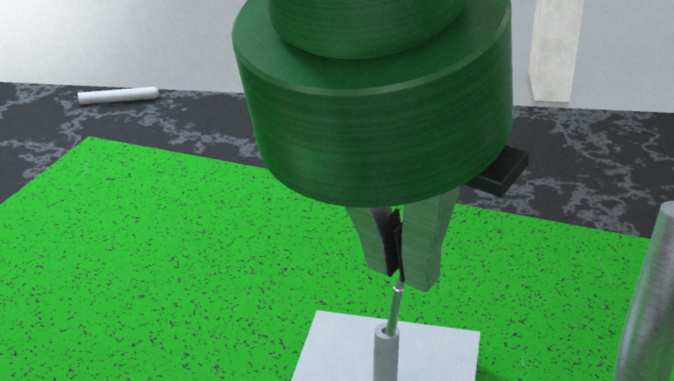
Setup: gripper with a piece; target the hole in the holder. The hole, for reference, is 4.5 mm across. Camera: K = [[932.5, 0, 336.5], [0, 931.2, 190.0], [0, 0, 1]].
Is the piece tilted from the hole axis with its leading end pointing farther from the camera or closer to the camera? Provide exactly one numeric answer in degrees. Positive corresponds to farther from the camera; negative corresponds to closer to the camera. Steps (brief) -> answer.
If it were straight, the piece would be seen about 51° from end-on
It's seen about 46° from end-on
Its rear end leans 51 - 46 = 5° closer to the camera, so its leading end points farther from the camera
So: 5
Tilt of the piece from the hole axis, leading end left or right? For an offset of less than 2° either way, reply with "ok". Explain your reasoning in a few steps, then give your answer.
Leading end at (390, 333)
20 mm back along its center line: (397, 296)
If it were straight, that would be at (392, 293)
The difference has a component of 5.2 px right
At about 2.59 px/mm, that's 5.2 / 2.59 = 2.0 mm
Its rear end leans asin(2.0 / 20) = 6° that way, so its leading end points left
So: left
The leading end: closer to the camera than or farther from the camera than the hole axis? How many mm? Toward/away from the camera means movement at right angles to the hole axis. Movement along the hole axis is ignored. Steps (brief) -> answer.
Leading end at (390, 333), hole at (387, 330)
Gap along the axis ≈ 0.4 mm
Pushed straight in, it lands at (390, 334)
Its miss has a component of 3.3 px closer to the camera
Scale that way ≈ 1.59 px/mm
Offset = 3.3 / 1.59 = 2.1 mm
So: closer, 2.1 mm
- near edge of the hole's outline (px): (386, 334)
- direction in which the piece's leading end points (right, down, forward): [-0.10, 0.80, 0.59]
